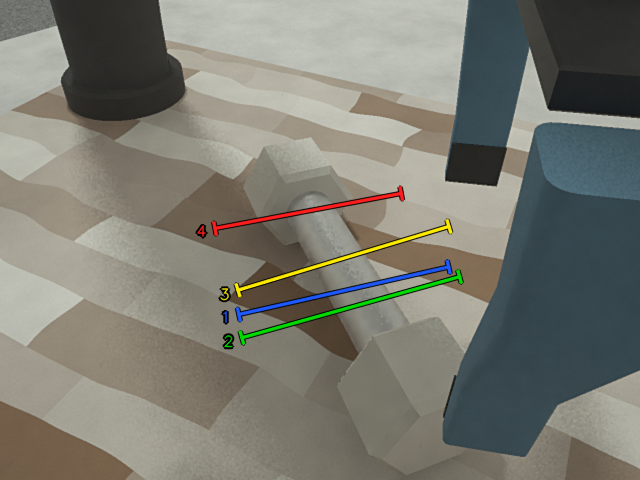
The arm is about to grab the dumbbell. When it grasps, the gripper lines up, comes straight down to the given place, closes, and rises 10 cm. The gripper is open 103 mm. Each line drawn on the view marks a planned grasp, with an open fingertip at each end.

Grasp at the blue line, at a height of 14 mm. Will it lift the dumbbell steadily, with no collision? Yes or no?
Yes
